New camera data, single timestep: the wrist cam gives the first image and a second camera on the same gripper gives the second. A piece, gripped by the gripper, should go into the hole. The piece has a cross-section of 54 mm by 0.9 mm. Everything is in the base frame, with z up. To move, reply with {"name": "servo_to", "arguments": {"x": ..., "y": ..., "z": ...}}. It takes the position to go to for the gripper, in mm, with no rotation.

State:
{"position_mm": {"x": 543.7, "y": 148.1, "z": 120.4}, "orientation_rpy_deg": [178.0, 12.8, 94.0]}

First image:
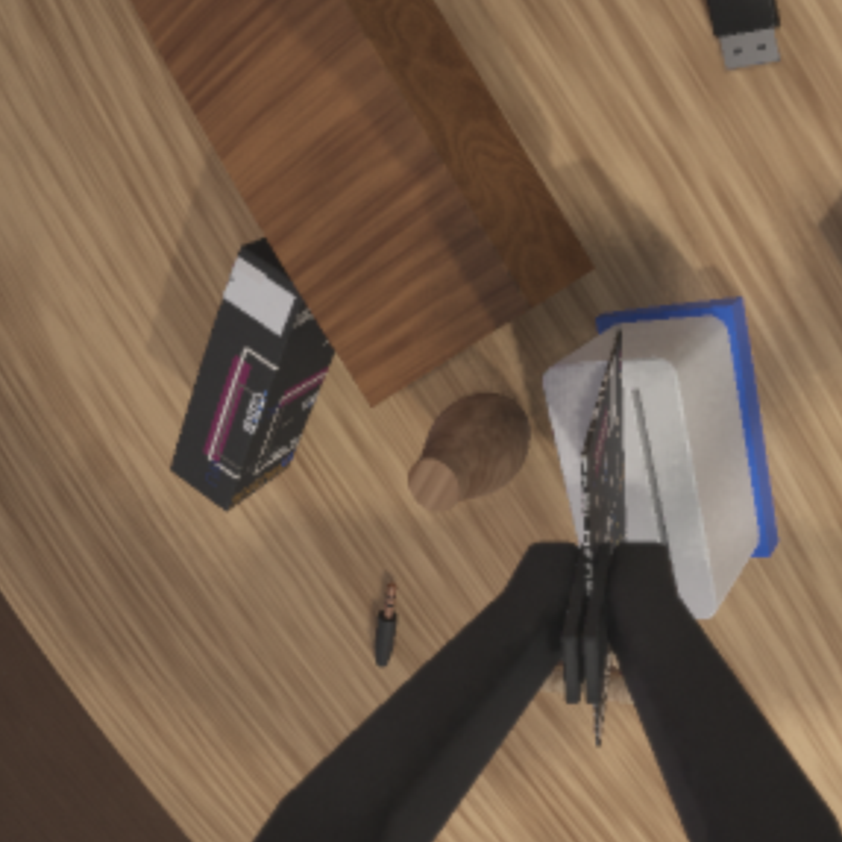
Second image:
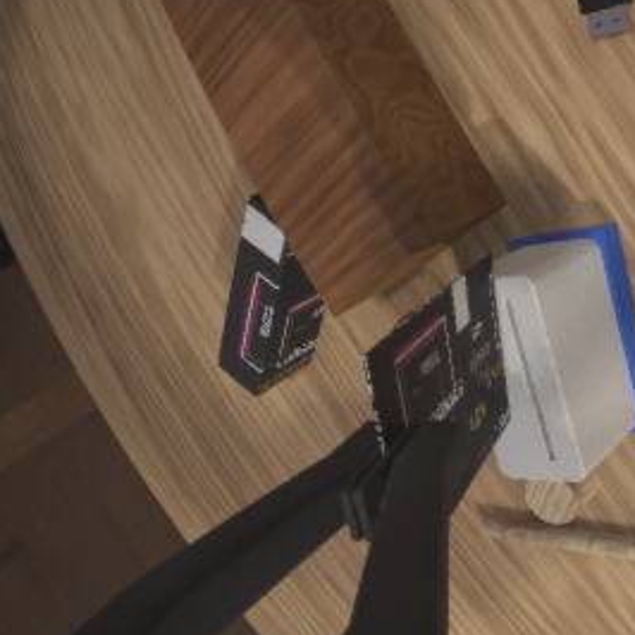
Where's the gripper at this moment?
{"x": 543.7, "y": 148.1, "z": 120.4}
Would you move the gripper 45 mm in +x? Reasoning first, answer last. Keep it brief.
Now at {"x": 543.7, "y": 148.1, "z": 120.4}
Move by {"x": 45.0, "y": 0.0, "z": 0.0}
x: 543.7 + 45.0 = 588.7
y: 148.1 + 0.0 = 148.1
z: 120.4 + 0.0 = 120.4
So: {"name": "servo_to", "arguments": {"x": 588.7, "y": 148.1, "z": 120.4}}
